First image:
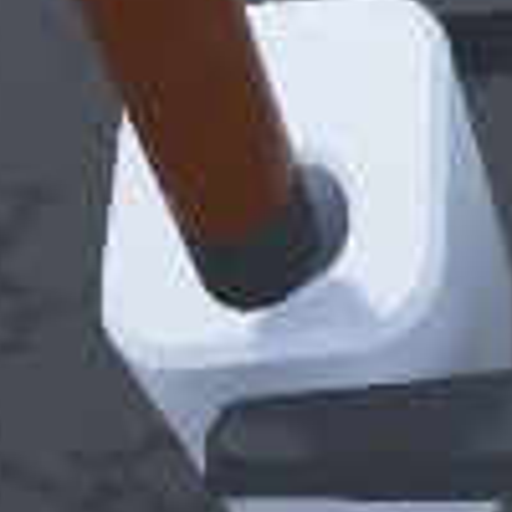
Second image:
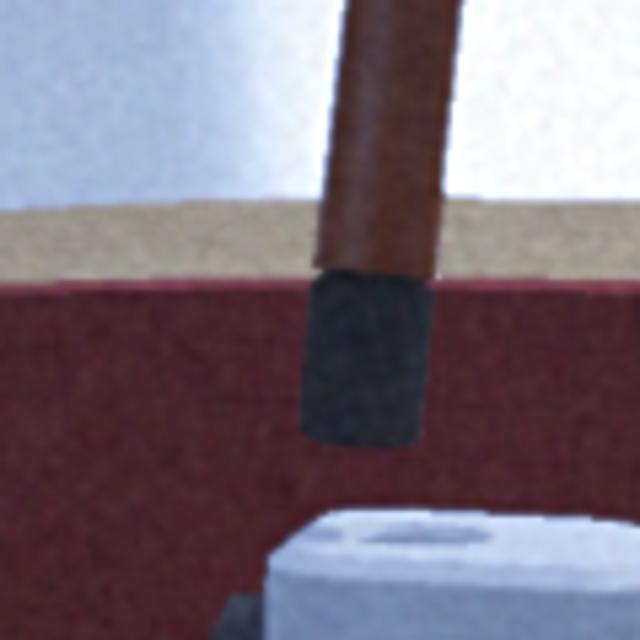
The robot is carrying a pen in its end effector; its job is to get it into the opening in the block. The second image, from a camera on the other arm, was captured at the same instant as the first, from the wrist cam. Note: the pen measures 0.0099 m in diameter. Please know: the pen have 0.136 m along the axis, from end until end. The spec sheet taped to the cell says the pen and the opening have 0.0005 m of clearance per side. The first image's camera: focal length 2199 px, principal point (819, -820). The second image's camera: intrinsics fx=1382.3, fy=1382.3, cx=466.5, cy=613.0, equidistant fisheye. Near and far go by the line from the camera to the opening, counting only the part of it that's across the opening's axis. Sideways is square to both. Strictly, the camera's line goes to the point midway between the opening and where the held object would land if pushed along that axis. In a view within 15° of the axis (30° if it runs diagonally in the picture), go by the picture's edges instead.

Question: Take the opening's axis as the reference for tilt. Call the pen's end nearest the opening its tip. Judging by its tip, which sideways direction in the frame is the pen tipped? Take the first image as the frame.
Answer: Left
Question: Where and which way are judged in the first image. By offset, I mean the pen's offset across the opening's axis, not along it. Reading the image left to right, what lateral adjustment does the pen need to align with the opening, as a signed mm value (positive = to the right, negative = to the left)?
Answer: +2.6 mm
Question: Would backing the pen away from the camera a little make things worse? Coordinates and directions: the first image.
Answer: No
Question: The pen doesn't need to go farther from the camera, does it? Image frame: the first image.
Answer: Yes, it does.
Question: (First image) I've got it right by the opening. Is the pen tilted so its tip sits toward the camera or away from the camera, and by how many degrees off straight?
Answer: Tip toward the camera, 3°
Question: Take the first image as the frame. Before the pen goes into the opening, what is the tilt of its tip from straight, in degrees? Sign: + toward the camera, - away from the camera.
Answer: +3°
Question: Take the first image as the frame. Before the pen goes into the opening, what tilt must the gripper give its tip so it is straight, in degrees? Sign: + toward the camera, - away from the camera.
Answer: -3°
